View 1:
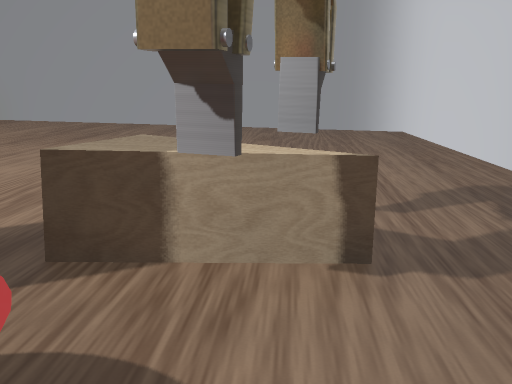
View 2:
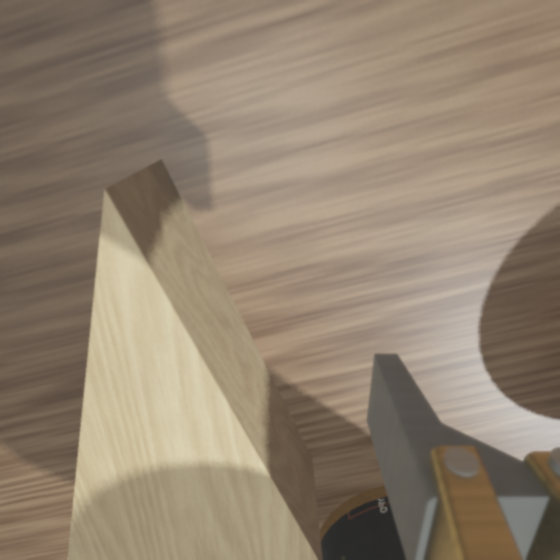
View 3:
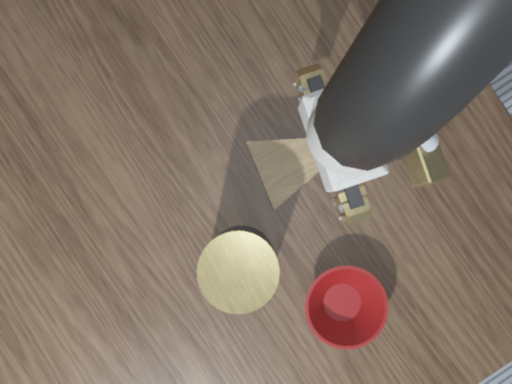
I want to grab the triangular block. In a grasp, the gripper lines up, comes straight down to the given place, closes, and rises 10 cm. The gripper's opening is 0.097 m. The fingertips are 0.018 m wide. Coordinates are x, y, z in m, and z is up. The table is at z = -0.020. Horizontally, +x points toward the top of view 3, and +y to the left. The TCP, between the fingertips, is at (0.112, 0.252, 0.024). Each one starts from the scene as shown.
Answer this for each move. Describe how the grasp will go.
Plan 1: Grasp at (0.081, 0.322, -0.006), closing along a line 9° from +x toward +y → A finger hits the can on the way in.
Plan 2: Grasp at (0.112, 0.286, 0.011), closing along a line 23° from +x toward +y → It's held firmly, and lifts cleanly.
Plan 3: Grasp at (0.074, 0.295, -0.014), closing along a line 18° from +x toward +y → A finger hits the triangular block on the way in.
